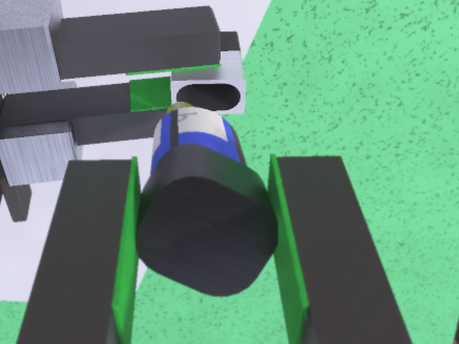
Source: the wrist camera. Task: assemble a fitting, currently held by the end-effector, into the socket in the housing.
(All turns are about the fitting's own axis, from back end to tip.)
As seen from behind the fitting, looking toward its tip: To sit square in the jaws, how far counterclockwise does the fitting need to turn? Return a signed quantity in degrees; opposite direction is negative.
30
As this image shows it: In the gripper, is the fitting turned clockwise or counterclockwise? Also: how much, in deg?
30° clockwise
